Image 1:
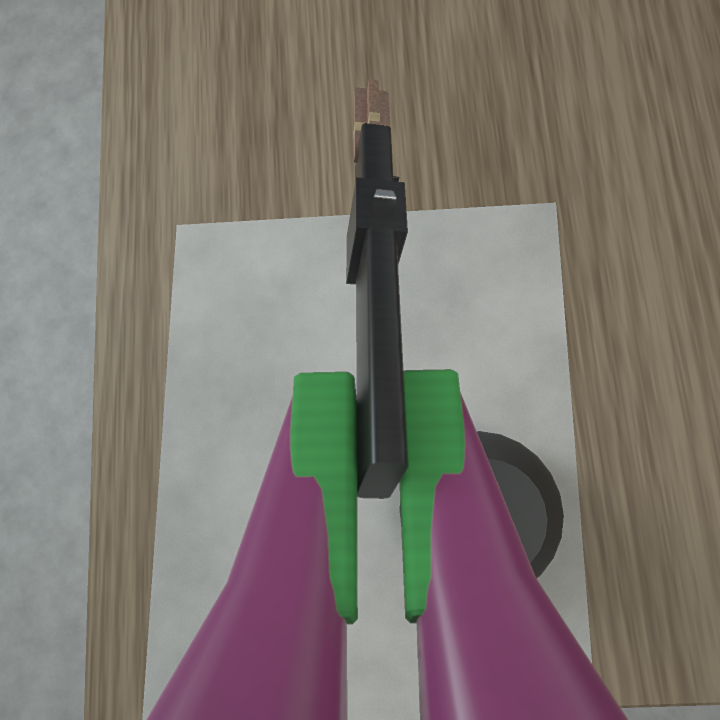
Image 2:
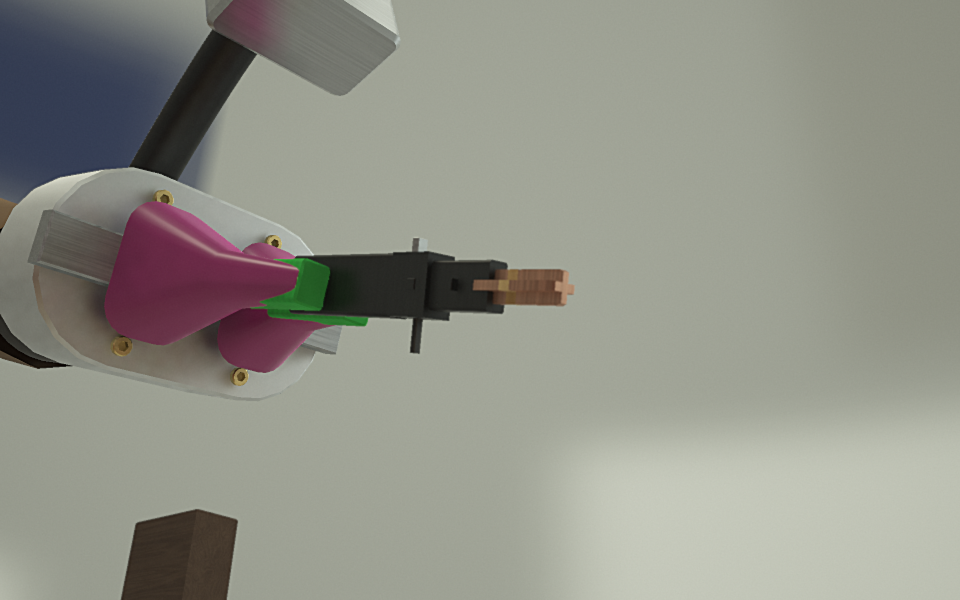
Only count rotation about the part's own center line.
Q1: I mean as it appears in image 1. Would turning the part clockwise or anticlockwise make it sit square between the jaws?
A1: Anticlockwise
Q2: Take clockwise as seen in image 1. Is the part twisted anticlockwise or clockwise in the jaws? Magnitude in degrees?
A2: Clockwise, 10°
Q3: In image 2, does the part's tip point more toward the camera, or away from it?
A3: Toward
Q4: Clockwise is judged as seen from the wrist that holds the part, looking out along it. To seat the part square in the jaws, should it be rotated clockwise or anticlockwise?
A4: Anticlockwise
